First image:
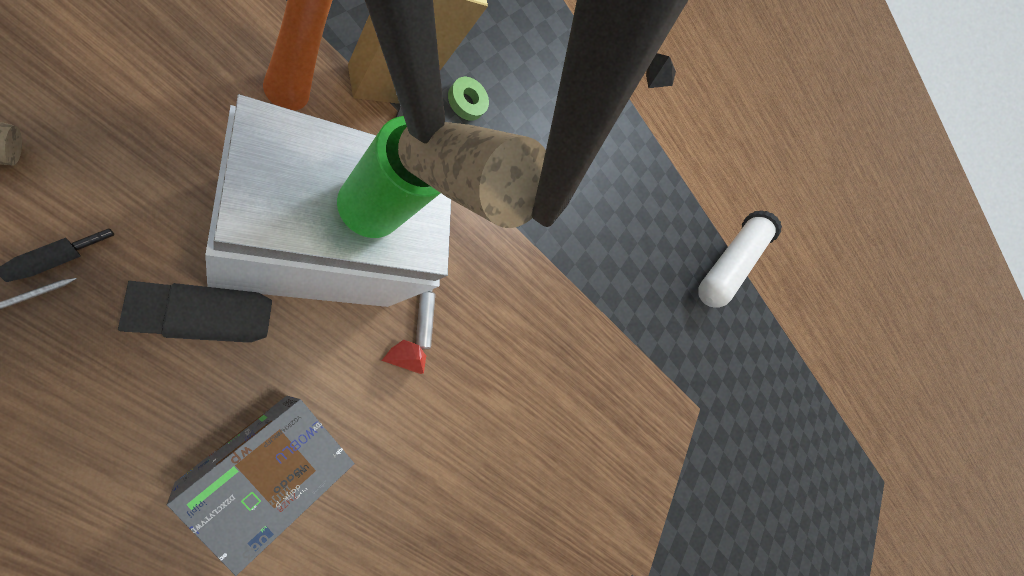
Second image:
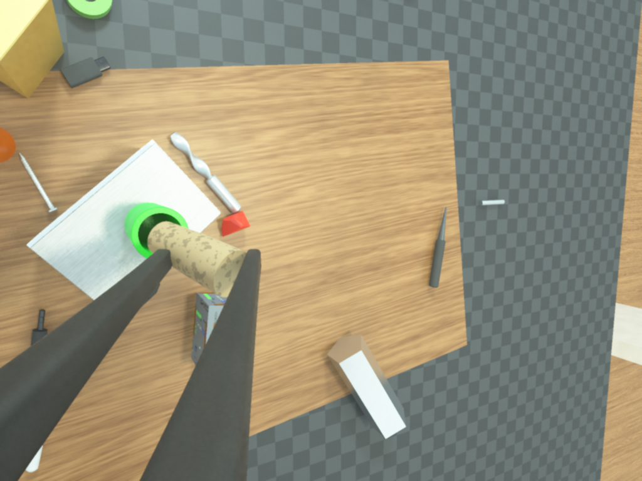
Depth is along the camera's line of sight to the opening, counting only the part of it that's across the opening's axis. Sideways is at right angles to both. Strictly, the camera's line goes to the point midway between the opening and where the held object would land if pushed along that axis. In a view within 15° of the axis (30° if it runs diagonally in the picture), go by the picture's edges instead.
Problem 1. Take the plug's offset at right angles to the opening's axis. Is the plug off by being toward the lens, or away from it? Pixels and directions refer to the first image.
Toward the lens, 1.1 mm.
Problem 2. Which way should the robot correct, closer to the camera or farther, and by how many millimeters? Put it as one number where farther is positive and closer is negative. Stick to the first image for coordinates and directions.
+1.1 mm
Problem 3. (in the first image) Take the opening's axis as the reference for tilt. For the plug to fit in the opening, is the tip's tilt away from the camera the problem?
Yes
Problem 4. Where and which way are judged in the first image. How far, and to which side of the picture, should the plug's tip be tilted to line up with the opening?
26° to the right
